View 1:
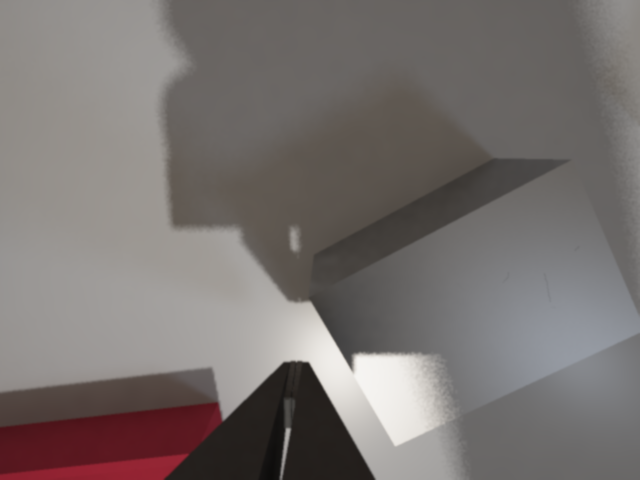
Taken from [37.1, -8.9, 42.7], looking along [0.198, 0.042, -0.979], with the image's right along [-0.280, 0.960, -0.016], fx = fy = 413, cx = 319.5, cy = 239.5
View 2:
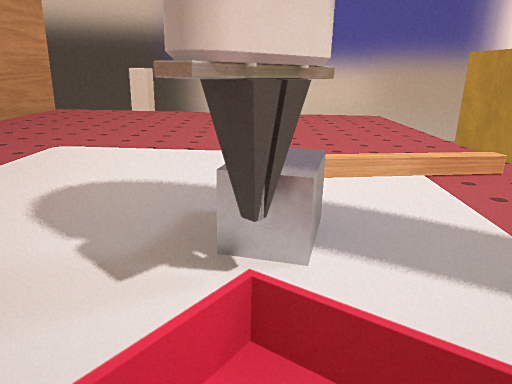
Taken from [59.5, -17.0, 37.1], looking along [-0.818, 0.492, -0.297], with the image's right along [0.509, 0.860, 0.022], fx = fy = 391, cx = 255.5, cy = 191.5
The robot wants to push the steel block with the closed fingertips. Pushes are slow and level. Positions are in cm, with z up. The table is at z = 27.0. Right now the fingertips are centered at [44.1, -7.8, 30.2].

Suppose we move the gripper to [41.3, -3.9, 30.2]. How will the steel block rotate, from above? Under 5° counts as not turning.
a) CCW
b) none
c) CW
a
